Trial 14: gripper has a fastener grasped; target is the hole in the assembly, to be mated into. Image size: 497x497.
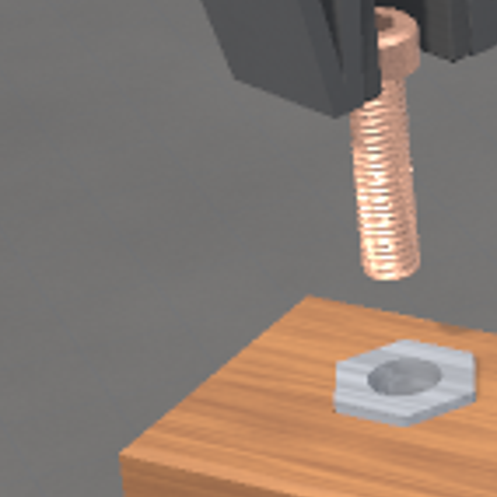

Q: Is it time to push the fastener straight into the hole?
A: Yes. It's lined up and straight, so guide it straight in.
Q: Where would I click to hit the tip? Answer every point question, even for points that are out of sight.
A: [391, 268]
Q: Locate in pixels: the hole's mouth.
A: [404, 377]
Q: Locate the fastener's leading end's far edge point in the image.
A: [390, 255]
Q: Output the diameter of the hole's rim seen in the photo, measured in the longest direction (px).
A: 75 px
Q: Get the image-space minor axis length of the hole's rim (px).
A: 37 px
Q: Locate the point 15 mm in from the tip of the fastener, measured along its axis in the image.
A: [377, 109]
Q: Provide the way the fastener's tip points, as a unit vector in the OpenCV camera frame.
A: [0.04, 0.90, 0.43]
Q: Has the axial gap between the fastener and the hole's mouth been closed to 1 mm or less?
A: No
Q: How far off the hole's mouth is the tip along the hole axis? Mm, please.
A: 11 mm
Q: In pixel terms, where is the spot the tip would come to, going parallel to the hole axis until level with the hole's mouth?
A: [401, 376]
